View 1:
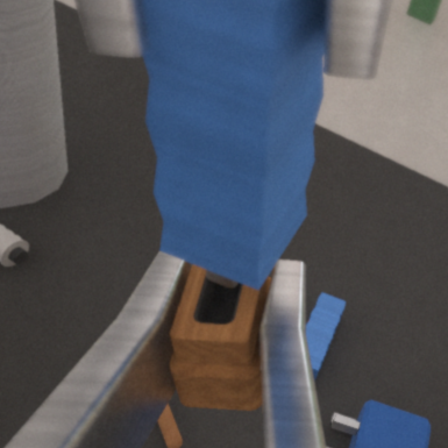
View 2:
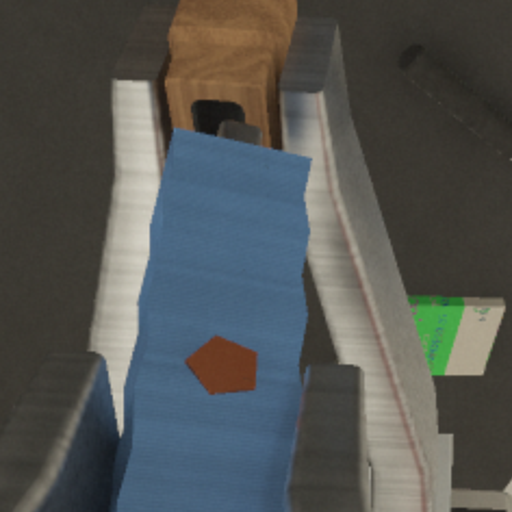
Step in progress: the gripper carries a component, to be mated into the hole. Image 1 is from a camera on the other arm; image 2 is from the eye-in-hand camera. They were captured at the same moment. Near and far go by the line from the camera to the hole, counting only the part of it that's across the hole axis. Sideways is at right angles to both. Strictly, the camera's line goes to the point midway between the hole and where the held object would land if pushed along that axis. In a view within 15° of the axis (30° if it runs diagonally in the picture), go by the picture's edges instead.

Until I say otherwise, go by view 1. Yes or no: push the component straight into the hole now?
No. Swing the component's rear end 5.3° left, pivoting on its tip. Twist it 17.3° counterclockwise, as seen from its rear end. Move the component 3.5 mm left and 1.8 mm to the near side. Then slide it straight in.

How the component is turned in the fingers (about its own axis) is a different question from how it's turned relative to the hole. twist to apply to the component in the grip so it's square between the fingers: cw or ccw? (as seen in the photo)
ccw

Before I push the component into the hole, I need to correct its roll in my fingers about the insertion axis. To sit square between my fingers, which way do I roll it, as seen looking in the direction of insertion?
Counterclockwise

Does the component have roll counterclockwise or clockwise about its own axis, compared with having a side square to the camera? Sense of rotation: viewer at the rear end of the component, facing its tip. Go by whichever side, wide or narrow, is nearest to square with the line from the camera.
clockwise
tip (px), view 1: (236, 259)
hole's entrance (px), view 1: (221, 290)
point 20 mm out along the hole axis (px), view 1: (209, 214)
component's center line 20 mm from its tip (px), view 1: (239, 179)
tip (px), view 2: (232, 155)
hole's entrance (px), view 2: (221, 140)
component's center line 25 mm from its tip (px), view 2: (219, 293)
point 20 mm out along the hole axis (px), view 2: (195, 242)
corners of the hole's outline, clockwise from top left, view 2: (193, 101), (239, 104), (248, 176), (204, 174)
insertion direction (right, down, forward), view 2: [-0.01, -0.74, 0.67]
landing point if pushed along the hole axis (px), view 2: (239, 127)
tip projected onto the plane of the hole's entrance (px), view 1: (239, 279)
